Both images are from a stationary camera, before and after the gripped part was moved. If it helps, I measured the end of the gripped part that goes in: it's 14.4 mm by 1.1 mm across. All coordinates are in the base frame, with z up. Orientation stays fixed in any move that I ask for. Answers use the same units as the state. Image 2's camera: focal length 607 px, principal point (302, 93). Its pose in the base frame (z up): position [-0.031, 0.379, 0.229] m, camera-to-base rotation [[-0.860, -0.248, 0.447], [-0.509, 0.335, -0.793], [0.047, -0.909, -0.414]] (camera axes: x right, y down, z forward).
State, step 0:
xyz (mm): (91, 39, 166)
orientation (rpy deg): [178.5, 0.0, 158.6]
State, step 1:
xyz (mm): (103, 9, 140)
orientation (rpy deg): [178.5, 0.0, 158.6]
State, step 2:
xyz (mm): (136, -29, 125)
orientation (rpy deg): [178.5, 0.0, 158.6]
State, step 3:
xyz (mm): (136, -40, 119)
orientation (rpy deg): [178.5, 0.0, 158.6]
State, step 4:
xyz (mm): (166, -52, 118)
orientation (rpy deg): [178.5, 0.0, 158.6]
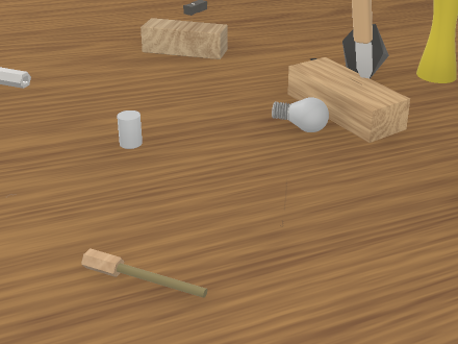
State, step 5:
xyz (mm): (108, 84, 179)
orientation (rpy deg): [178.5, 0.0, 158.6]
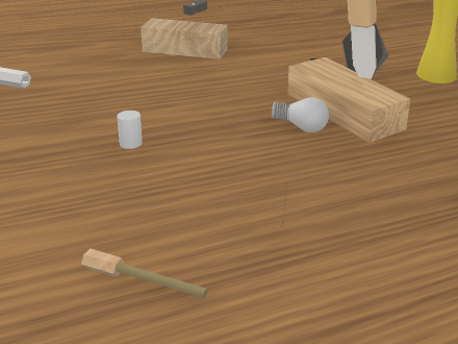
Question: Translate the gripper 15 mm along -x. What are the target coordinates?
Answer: (93, 84, 179)
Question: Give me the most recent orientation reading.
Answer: [178.5, 0.0, 158.6]
